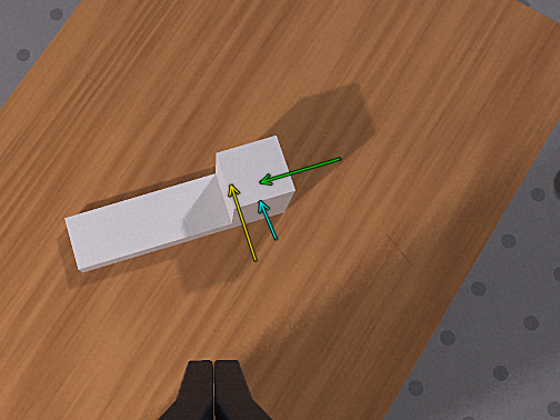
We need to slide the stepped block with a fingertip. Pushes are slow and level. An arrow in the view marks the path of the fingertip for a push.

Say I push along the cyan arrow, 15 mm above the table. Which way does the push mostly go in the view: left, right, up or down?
up

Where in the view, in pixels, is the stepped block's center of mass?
[208, 201]

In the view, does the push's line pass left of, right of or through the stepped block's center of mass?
Right of it

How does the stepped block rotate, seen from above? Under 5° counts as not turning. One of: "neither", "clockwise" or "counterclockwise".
counterclockwise
